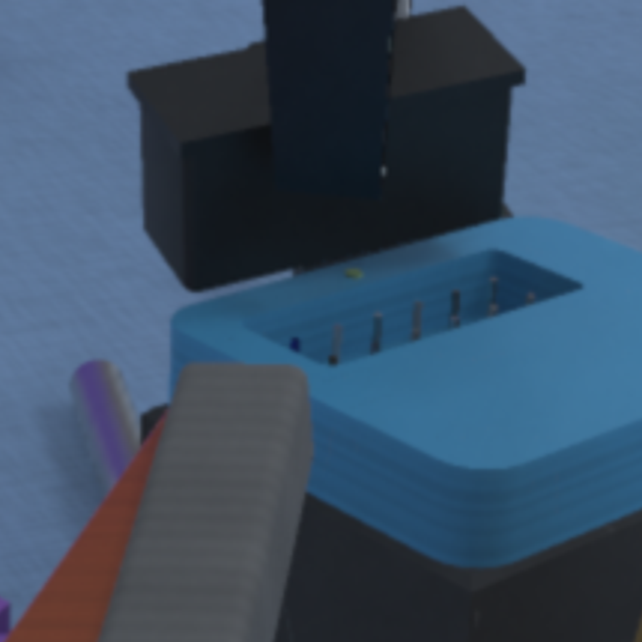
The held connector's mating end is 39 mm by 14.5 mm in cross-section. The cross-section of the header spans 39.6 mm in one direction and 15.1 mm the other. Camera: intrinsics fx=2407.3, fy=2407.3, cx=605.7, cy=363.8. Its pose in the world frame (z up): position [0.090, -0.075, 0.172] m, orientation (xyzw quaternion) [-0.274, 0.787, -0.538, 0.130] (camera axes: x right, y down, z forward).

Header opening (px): (417, 303)
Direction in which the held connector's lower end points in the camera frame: [-0.09, 0.79, 0.61]
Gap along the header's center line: 4.0 mm
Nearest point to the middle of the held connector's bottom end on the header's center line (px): (419, 269)
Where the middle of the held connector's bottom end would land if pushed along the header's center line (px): (324, 255)
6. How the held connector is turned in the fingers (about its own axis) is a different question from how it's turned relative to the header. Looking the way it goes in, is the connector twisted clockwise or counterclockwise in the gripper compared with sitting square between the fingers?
It's twisted counterclockwise in the gripper.
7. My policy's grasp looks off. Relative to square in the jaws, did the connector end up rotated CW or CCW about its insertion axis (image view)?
CCW
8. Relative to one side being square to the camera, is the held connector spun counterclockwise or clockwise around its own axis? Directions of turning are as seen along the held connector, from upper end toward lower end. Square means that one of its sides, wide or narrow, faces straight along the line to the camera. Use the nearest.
Counterclockwise
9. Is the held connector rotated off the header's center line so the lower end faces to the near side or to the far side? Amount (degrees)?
15° to the far side
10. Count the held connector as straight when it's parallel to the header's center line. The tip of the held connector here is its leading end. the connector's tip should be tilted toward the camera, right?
yes
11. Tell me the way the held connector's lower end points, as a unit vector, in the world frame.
[0.15, -0.21, -0.97]
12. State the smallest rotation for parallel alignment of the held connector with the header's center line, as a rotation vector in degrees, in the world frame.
[12, 9, 0]
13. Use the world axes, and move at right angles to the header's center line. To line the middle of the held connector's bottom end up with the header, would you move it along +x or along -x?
-x
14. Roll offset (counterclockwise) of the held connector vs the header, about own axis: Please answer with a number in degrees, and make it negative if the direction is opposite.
-17
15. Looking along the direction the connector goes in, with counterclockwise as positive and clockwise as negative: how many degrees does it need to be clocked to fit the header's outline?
17°
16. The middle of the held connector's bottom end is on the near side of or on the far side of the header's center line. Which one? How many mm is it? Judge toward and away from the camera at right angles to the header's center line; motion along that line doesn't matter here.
13.1 mm to the far side
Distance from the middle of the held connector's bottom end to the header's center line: 16.9 mm
